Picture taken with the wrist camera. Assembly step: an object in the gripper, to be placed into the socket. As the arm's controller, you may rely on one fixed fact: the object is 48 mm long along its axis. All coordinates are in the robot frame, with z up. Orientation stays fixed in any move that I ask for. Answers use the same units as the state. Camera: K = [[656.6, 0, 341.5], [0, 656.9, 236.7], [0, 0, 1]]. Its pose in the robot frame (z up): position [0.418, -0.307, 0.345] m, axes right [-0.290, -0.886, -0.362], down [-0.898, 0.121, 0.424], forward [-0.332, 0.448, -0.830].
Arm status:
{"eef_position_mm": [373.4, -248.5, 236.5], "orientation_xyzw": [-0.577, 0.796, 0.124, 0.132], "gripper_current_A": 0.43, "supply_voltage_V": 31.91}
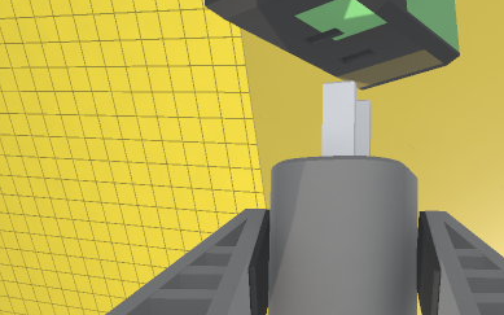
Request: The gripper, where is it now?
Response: [373.4, -248.5, 236.5]
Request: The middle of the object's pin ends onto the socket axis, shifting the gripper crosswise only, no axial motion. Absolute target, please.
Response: [372.9, -247.1, 235.7]
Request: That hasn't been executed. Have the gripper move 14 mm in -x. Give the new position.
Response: [359.4, -248.5, 236.5]
